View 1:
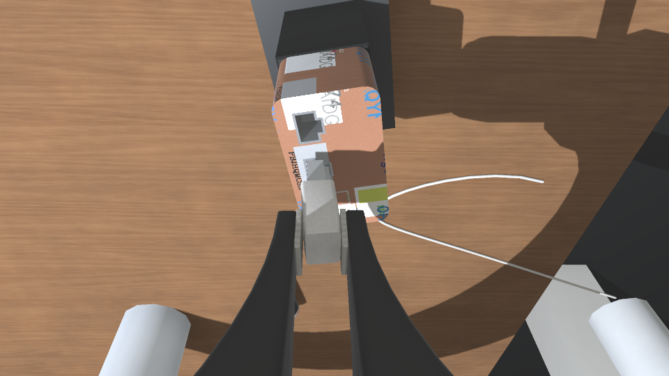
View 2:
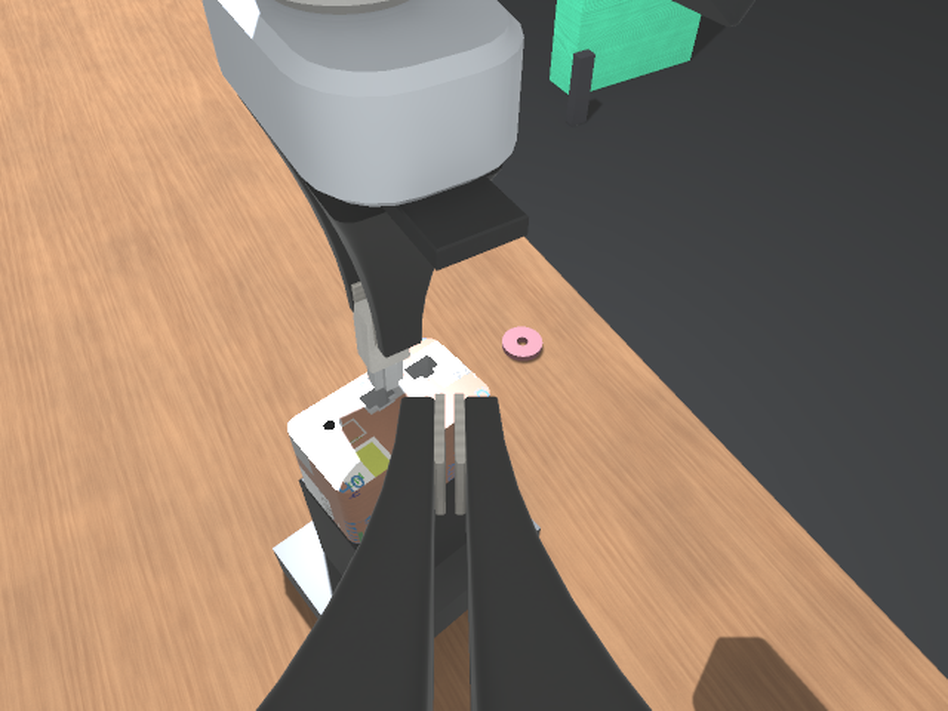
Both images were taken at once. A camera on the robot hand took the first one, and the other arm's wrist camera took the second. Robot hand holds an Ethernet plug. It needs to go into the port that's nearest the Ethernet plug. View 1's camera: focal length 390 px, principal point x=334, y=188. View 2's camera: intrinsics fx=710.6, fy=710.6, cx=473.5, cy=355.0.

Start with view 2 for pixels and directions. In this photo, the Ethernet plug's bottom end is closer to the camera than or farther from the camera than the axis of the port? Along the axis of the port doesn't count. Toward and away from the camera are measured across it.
Farther
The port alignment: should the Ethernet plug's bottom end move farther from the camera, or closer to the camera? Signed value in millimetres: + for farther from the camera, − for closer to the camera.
-2.3
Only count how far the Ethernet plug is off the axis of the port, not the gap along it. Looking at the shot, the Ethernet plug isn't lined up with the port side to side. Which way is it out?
Right
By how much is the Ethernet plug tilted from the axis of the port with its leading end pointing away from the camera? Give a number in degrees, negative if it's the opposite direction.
4
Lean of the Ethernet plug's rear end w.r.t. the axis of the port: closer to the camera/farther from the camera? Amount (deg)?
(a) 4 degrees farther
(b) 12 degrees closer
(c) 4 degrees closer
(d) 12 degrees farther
c
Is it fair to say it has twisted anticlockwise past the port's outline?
No
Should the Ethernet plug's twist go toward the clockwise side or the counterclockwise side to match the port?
counterclockwise
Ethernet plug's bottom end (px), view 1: x=314, y=171
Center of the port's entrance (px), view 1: x=316, y=171
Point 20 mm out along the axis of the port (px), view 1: x=316, y=203
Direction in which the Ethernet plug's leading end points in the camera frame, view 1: [-0.10, -0.64, 0.76]
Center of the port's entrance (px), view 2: x=376, y=395
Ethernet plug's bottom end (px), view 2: x=385, y=378
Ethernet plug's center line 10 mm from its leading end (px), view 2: x=384, y=362
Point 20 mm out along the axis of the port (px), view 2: x=371, y=361
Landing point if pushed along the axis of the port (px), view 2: x=387, y=389
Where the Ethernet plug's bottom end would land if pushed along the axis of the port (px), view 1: x=314, y=162
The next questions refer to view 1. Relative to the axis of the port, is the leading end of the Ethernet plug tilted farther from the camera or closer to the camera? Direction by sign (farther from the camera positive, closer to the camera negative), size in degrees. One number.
1
